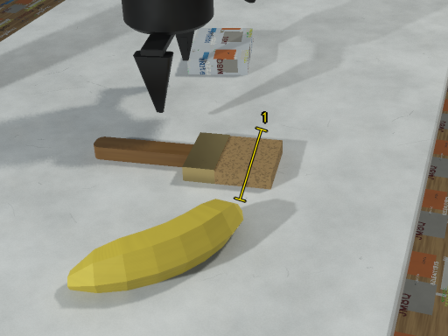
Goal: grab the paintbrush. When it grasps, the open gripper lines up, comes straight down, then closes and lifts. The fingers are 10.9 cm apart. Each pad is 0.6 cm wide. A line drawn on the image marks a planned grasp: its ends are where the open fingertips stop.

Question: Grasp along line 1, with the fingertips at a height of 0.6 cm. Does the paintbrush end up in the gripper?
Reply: Yes.
